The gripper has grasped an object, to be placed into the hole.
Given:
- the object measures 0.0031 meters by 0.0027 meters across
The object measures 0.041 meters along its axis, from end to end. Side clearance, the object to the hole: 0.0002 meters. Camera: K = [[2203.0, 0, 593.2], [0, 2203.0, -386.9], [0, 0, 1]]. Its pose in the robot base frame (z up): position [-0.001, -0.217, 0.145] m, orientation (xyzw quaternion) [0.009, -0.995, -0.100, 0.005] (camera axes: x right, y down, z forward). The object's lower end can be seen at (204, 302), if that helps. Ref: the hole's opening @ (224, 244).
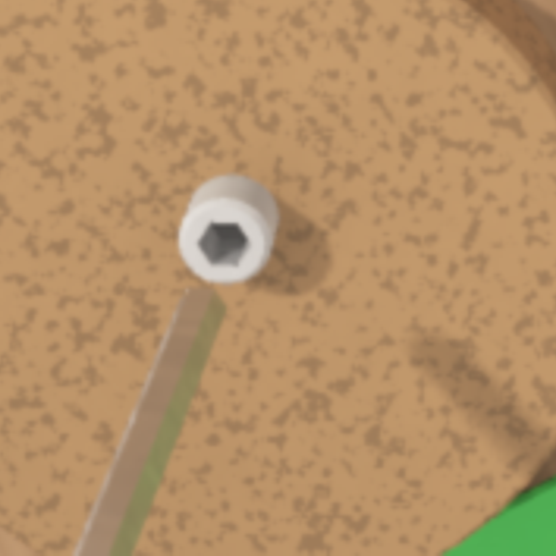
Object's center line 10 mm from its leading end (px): (156, 421)
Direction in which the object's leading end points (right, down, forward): [0.11, -0.40, 0.91]
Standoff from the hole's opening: 8.5 mm
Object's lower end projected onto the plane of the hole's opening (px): (225, 236)
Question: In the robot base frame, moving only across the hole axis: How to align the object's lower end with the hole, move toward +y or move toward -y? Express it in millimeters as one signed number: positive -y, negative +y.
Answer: -0.5
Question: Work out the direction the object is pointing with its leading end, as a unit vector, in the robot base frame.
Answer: [-0.12, -0.21, -0.97]
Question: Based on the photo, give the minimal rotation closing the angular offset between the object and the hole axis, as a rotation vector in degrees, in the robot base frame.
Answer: [12, -7, 0]
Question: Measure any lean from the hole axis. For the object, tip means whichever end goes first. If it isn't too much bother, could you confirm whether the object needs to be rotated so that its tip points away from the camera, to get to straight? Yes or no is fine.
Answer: Yes
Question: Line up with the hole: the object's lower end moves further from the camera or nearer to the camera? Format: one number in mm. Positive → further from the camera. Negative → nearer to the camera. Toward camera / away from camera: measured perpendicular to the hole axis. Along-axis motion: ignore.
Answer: 0.5
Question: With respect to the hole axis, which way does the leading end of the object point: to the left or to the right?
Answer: Right
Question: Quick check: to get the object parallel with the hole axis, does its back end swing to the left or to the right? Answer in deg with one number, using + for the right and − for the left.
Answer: 3
